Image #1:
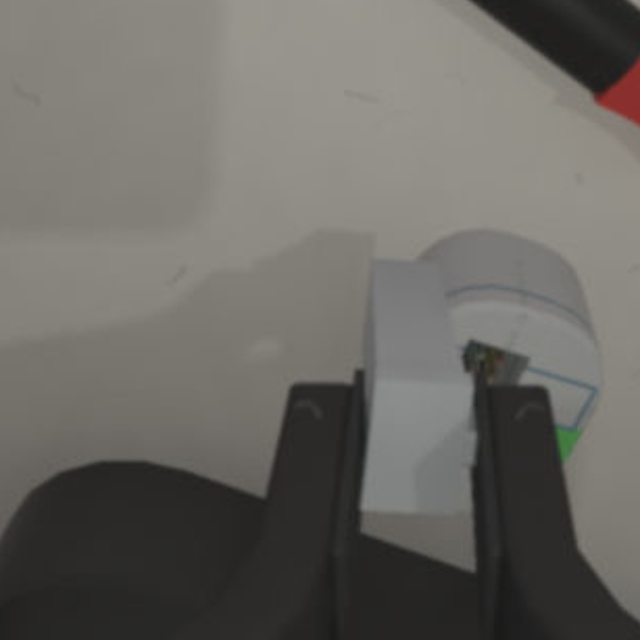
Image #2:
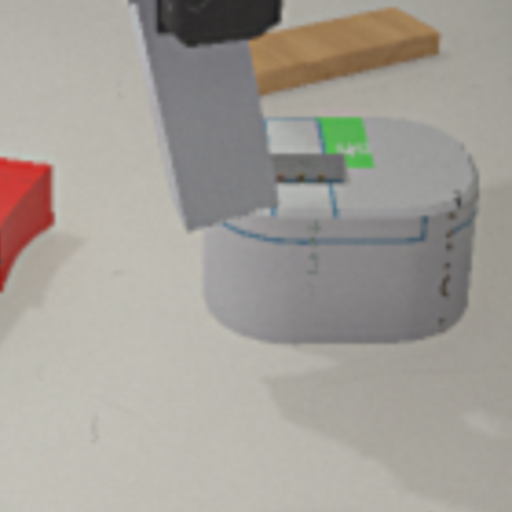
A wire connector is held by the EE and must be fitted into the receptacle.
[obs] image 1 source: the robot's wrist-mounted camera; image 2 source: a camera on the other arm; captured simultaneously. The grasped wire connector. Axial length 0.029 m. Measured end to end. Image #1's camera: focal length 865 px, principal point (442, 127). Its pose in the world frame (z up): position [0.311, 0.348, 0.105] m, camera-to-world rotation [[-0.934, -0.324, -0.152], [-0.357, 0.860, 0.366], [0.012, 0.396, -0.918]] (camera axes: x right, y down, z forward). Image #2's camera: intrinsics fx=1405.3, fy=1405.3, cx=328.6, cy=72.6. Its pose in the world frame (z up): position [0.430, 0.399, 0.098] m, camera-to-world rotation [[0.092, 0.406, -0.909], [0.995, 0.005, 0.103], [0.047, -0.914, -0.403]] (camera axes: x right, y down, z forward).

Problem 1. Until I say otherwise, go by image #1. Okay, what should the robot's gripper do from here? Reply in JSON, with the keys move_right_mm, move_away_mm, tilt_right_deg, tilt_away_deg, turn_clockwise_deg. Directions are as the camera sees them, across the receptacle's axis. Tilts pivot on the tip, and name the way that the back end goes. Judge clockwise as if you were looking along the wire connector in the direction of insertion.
{"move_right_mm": 9.9, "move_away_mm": 14.4, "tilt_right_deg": -5, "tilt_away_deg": 10, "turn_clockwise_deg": 13}
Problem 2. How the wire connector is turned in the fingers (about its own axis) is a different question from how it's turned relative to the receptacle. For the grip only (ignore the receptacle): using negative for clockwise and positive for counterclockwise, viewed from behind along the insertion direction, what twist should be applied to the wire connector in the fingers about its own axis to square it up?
6°
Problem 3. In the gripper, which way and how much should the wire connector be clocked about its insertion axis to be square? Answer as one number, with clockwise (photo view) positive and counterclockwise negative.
-6°
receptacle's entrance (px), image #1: (483, 382)
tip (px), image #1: (399, 302)
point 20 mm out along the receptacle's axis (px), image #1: (494, 511)
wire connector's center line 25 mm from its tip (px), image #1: (413, 422)
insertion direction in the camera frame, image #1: [-0.01, -0.40, 0.92]
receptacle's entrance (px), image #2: (301, 168)
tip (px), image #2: (225, 205)
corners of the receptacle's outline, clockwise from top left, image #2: (254, 153), (344, 153), (351, 184), (257, 185)
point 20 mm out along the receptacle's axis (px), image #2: (308, 15)
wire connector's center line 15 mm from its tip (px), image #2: (200, 83)
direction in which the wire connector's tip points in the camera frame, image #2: [0.15, 0.90, 0.40]
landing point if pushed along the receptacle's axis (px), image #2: (225, 230)
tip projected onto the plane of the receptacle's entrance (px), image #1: (400, 287)
